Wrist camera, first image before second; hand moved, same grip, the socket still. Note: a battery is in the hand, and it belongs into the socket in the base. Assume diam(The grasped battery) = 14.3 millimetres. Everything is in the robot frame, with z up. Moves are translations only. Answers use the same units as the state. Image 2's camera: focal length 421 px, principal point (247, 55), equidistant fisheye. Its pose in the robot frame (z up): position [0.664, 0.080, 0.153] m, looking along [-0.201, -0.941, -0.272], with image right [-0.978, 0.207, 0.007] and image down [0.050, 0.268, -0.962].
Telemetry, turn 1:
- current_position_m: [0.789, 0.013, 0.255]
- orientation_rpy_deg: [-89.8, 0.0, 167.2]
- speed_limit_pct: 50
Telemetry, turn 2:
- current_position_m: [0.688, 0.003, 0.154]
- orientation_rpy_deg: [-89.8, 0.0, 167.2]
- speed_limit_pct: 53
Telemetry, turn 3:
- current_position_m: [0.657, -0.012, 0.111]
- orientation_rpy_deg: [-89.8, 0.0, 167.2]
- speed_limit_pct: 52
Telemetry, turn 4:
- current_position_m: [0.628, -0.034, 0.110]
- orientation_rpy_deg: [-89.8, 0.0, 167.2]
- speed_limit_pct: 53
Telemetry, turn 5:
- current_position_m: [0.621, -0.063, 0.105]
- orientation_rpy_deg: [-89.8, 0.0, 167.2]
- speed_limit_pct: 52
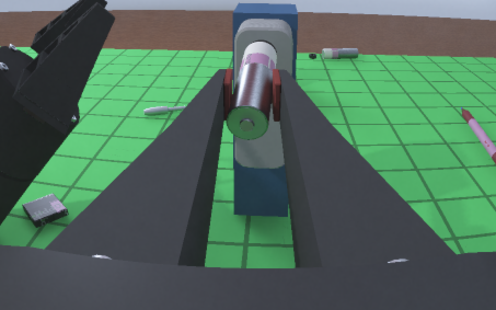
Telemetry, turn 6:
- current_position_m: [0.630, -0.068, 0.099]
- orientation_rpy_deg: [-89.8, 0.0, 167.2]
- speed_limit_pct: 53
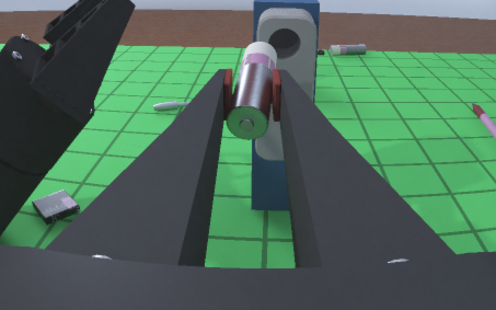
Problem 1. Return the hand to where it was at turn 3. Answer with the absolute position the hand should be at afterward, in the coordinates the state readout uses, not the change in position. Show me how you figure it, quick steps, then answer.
Now at [0.630, -0.068, 0.099]
Move by [0.027, 0.056, 0.012]
x: 0.630 + 0.027 = 0.657
y: -0.068 + 0.056 = -0.012
z: 0.099 + 0.012 = 0.111
Answer: [0.657, -0.012, 0.111]

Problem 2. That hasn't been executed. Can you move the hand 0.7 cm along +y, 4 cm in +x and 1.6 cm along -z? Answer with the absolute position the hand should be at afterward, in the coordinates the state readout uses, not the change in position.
[0.670, -0.061, 0.083]

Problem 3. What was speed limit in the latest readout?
53%
